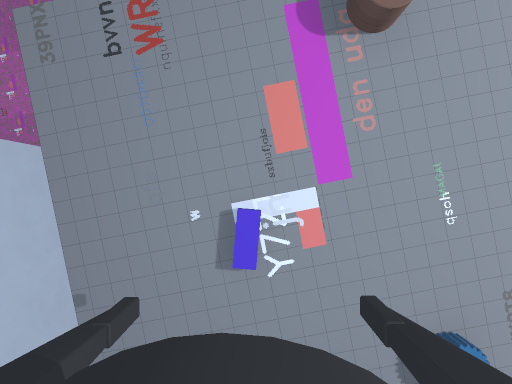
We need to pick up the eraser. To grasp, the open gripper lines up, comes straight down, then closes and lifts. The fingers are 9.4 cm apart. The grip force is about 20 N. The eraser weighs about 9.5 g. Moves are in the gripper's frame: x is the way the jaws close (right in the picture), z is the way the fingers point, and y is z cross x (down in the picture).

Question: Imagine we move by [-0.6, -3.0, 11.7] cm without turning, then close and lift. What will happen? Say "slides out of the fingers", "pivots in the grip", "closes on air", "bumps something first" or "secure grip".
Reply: secure grip

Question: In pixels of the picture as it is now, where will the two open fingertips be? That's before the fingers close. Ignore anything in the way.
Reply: [194, 211] and [300, 210]

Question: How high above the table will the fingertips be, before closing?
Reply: 0.5 cm

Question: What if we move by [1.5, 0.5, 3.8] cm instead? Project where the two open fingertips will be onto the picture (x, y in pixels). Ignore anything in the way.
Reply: [196, 284] and [360, 283]

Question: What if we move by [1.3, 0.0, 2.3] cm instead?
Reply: [184, 285] and [365, 284]

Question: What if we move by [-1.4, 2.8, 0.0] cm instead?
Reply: [109, 370] and [327, 369]

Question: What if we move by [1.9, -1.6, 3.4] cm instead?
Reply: [201, 250] and [369, 248]
